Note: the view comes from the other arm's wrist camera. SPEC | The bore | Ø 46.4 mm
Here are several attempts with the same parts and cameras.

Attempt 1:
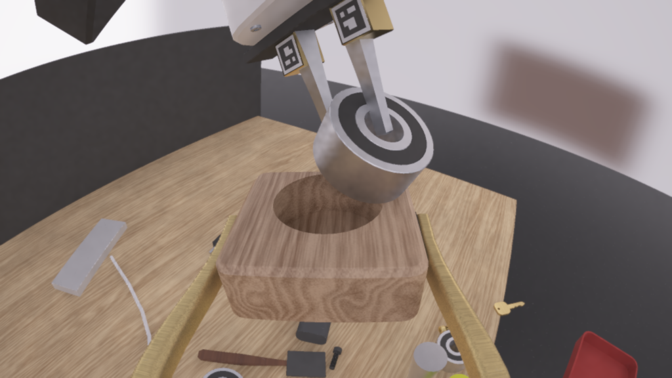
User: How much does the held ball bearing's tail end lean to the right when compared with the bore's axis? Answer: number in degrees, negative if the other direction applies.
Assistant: 22

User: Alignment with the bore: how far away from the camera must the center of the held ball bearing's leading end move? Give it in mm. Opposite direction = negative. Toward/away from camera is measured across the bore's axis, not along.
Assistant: -13.4
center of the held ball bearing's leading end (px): (363, 158)

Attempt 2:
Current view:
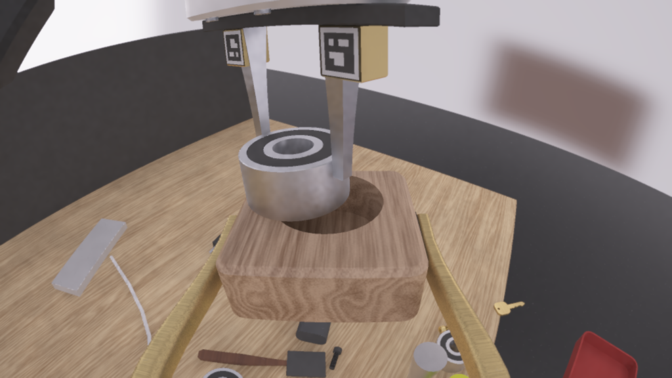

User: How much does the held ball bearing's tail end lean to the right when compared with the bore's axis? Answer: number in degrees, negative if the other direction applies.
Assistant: 0

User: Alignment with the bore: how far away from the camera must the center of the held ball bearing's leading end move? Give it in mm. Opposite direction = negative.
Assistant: -8.5
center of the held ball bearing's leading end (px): (297, 191)
